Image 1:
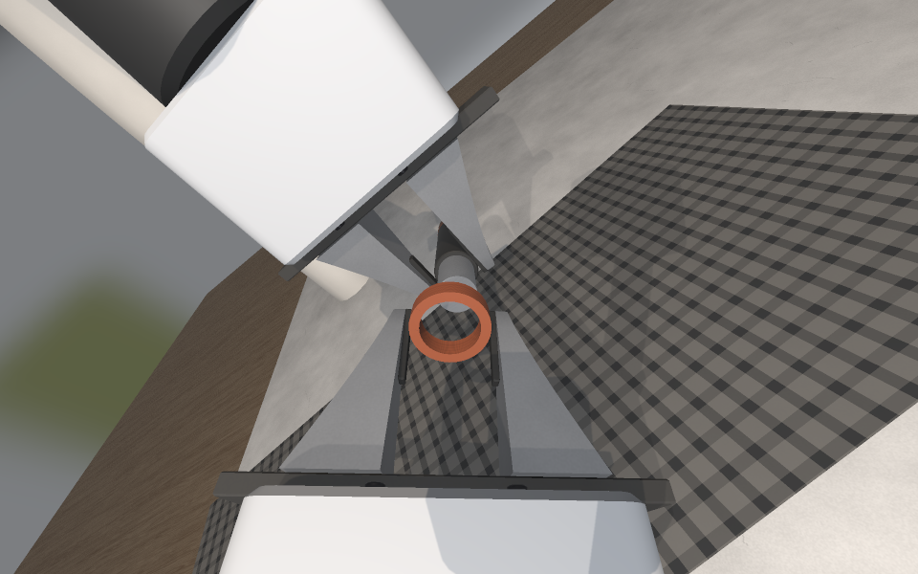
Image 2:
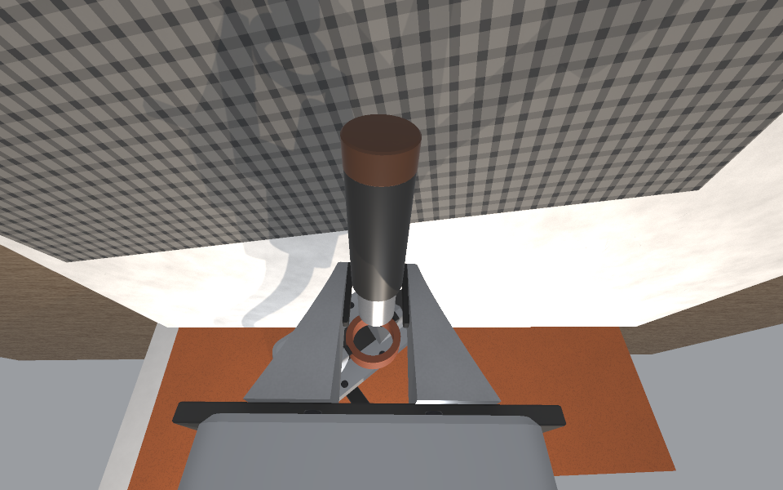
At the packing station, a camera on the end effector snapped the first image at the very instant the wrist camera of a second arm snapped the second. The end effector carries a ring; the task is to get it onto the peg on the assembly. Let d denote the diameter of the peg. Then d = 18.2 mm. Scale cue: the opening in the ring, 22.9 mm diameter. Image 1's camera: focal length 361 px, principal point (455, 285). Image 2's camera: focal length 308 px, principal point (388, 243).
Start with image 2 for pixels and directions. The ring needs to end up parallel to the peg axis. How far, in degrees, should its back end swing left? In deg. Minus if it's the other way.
-0.6

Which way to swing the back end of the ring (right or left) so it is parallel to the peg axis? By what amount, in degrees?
Right, 0.6°

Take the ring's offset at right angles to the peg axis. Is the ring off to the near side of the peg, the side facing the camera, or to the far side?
near

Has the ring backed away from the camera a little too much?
No
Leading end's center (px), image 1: (450, 316)
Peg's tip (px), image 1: (457, 294)
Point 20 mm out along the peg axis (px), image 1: (457, 317)
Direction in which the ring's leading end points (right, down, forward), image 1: [0.00, -0.44, 0.90]
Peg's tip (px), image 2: (376, 310)
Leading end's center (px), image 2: (373, 335)
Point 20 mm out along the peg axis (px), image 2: (375, 328)
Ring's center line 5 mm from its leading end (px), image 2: (373, 339)
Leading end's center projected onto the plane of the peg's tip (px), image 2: (373, 315)
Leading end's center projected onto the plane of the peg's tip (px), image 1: (450, 291)
